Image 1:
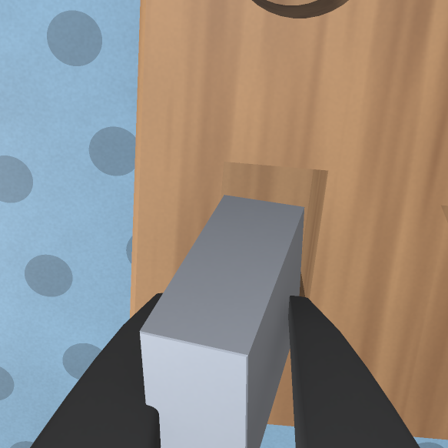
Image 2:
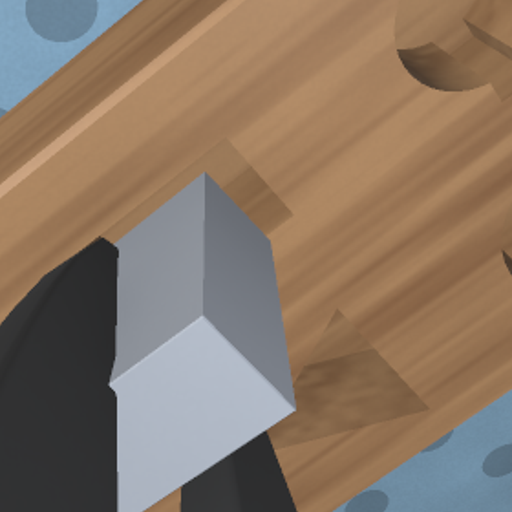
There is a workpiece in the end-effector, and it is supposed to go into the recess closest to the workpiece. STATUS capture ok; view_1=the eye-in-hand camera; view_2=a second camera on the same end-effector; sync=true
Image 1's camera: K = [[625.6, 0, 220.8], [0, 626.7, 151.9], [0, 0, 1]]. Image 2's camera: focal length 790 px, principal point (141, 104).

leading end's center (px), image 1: (262, 259)
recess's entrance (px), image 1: (267, 239)
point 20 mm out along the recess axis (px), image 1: (272, 297)
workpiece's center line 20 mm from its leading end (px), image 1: (232, 329)
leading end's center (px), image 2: (172, 256)
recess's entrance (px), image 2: (183, 236)
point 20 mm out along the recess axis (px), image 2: (217, 321)
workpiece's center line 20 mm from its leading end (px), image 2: (165, 332)
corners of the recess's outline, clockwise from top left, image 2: (69, 259), (225, 137), (294, 214), (145, 326)
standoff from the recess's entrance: 3 mm
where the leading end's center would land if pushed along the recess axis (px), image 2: (167, 243)
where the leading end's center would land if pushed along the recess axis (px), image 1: (261, 251)

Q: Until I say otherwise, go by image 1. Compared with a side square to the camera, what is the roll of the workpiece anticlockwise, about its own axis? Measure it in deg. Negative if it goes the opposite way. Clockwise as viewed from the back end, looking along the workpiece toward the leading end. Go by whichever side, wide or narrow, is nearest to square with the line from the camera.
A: 18

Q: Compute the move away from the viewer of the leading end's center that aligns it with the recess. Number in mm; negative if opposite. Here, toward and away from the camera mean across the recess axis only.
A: -2

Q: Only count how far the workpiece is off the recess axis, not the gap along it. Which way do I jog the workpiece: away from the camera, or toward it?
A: toward

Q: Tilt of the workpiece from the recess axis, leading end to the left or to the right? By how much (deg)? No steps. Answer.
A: 16° right

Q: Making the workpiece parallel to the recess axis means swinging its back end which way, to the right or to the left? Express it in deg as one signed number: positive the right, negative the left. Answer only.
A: 16

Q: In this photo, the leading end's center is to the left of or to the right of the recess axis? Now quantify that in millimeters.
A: 1 mm left

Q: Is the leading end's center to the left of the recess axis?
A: yes

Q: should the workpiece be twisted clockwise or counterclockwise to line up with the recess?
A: clockwise

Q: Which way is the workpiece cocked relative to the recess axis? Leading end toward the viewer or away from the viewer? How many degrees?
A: 5° toward

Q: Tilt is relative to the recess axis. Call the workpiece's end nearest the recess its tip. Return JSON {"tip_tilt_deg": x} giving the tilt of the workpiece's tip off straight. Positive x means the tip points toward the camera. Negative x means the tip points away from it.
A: {"tip_tilt_deg": 5}
